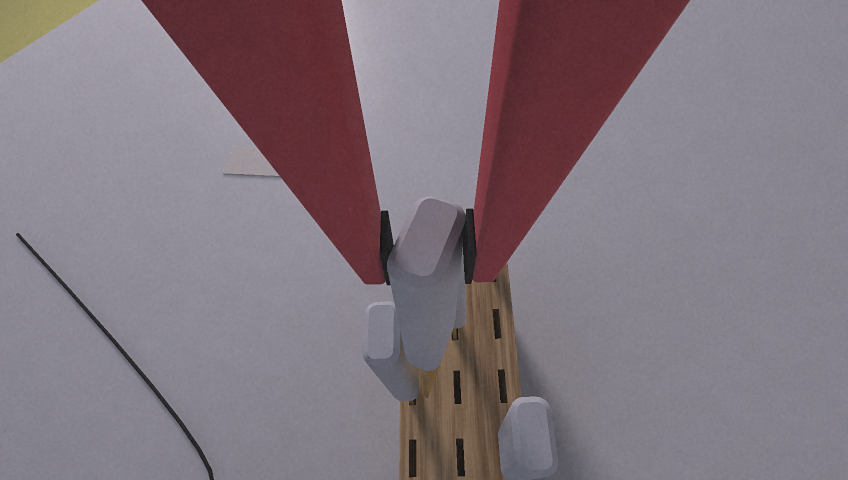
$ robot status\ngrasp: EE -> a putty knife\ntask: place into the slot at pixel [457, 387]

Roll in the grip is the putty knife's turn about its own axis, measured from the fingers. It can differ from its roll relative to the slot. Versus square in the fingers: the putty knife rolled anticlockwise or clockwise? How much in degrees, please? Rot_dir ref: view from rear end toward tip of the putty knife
Clockwise, 22°
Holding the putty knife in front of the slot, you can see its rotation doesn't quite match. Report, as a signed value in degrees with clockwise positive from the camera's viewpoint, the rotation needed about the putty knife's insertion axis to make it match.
-22 degrees
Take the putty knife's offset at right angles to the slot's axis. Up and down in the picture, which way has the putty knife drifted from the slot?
Down
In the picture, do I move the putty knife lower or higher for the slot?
Move it higher in the picture.
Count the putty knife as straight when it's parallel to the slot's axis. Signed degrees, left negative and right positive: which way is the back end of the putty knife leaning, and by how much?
+4°
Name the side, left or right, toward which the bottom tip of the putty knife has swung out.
left
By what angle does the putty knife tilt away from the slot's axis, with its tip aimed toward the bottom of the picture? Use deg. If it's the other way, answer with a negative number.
+1
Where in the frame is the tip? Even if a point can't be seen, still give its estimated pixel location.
[432, 383]
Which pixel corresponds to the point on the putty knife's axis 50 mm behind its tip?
[431, 356]
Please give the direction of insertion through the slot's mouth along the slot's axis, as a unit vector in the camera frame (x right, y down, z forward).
[0.09, 0.46, 0.88]
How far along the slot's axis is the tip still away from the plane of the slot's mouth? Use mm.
Hard to tell from nearly end-on: probably 14 to 41 mm. A side view would help.
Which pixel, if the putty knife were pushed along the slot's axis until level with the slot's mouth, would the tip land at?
[435, 392]
